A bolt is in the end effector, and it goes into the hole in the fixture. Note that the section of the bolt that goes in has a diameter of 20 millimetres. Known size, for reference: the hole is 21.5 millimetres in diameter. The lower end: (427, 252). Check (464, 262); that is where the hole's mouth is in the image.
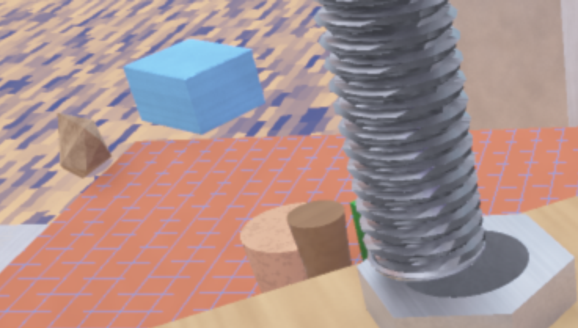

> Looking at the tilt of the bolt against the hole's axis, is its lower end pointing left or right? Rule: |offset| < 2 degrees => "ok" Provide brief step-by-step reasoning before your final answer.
Lower end at (427, 252)
30 mm back along its center line: (396, 72)
If it were straight, that would be at (396, 72)
The difference has a component of 0.0 px left
At about 6.94 px/mm, that's 0.0 / 6.94 = 0.0 mm
Its upper end leans asin(0.0 / 30) = 0° that way
Answer: ok
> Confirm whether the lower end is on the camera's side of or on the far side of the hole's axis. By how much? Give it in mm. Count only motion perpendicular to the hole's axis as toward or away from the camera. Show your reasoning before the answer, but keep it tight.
Lower end at (427, 252), hole at (464, 262)
Gap along the axis ≈ 2.1 mm
Pushed straight in, it lands at (429, 263)
Its miss has a component of 3.8 px away from the camera
Scale that way ≈ 3.06 px/mm
Offset = 3.8 / 3.06 = 1.2 mm
Answer: 1.2 mm to the far side
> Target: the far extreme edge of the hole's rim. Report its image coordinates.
(458, 231)
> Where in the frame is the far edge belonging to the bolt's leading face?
(424, 226)
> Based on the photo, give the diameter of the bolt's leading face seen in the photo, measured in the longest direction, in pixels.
111
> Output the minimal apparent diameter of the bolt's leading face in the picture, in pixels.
54
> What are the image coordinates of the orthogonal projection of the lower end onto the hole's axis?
(462, 250)
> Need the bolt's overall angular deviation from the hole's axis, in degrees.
0
